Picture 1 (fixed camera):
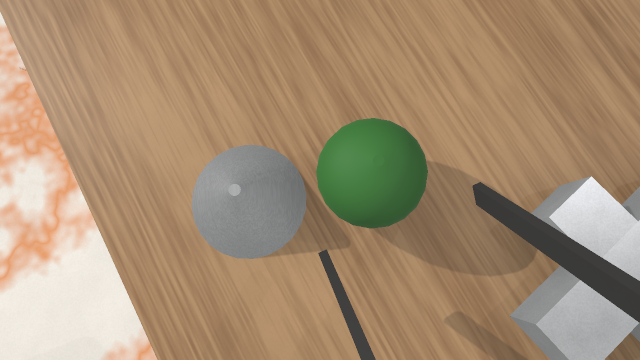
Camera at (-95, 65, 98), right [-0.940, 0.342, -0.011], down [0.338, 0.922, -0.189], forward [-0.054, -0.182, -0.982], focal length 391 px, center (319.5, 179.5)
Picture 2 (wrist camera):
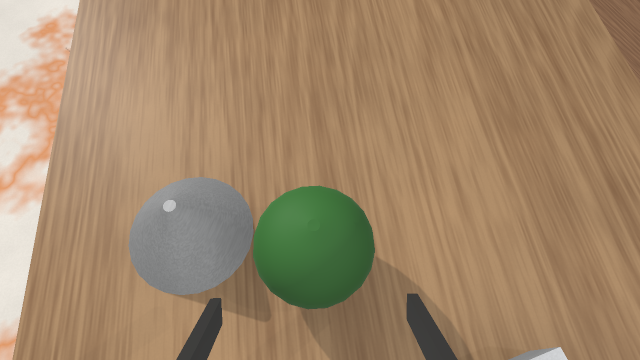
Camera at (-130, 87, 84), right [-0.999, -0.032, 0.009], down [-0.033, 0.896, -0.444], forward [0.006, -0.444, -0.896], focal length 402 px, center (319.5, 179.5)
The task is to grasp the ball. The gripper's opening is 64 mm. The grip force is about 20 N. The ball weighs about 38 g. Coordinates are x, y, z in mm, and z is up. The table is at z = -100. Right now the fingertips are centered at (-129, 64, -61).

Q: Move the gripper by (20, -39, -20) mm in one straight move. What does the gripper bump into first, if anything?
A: The ball
